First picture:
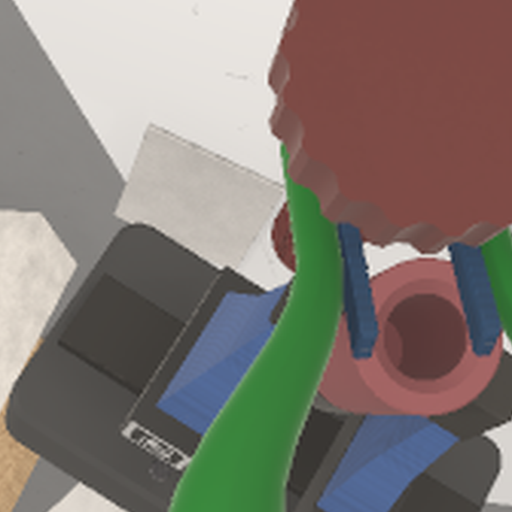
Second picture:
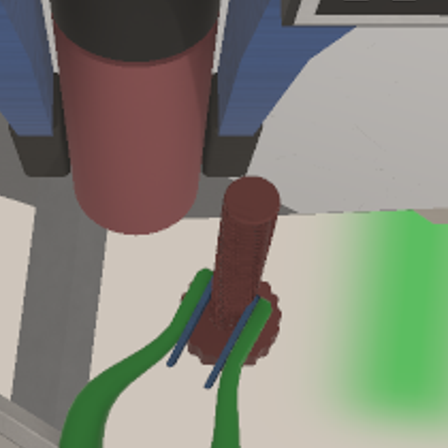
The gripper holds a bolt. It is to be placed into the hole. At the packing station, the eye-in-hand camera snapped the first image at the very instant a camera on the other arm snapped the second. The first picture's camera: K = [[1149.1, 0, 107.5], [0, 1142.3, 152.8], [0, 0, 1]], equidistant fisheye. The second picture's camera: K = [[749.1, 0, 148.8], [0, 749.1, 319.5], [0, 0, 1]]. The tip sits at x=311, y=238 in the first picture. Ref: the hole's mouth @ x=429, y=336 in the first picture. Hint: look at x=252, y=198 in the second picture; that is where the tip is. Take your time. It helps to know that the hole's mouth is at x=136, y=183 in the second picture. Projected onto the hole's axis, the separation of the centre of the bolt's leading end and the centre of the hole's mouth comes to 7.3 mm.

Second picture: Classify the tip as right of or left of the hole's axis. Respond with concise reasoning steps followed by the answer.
Tip at x=252, y=198, hole at x=136, y=183
Gap along the axis ≈ 7.3 mm
Pushed straight in, it lands at x=257, y=177
Its miss has a component of 119.8 px right
Scale that way ≈ 5.14 px/mm
Offset = 119.8 / 5.14 = 23.3 mm
=> right
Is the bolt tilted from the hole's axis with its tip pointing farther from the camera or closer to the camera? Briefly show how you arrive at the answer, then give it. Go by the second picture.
Tip at x=252, y=198
50 mm back along its center line: x=232, y=298
If it were straight, that would be at x=226, y=307
The difference has a component of 10.1 px farther from the camera
At about 3.35 px/mm, that's 10.1 / 3.35 = 3.0 mm
Its rear end leans asin(3.0 / 50) = 3° that way, so its tip points closer to the camera
=> closer
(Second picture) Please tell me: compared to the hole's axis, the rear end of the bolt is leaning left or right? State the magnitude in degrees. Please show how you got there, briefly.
Tip at x=252, y=198
50 mm back along its center line: x=232, y=298
If it were straight, that would be at x=226, y=307
The difference has a component of 5.7 px right
At about 3.79 px/mm, that's 5.7 / 3.79 = 1.5 mm
Its rear end leans asin(1.5 / 50) = 2° that way, so its tip points left
=> right, 2°
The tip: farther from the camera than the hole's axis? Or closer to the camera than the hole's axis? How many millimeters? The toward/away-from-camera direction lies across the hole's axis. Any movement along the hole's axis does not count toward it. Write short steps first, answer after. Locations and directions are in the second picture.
The second picture: tip at x=252, y=198, hole at x=136, y=183
The first picture: tip at x=311, y=238, hole at x=429, y=336
Let g be the gap along the axis, d the offset away from the second picture's camera, and s the offset to the right in the second picture
s ≈ 23.3 mm
In the second picture it looks 3.1 mm out along the axis: 0.59 g - 0.8 d + 0.11 s = 3.1
In the first picture it looks -13.6 mm out along the axis: 0.28 g + 0.56 d - 0.78 s = -13.6
Solving: g = 7.1 mm, d = 4.6 mm
=> farther, 4.6 mm
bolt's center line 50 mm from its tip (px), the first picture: x=393, y=135
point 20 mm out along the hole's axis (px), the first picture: x=470, y=327
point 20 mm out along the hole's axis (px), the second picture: x=136, y=237
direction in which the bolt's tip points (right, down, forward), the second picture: [-0.02, -0.38, -0.92]
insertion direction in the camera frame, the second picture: [0.01, -0.43, -0.90]
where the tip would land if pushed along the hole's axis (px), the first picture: x=302, y=245
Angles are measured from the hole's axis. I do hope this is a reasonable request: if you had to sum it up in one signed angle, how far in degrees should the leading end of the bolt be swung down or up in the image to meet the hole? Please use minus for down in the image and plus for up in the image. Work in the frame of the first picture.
+4°
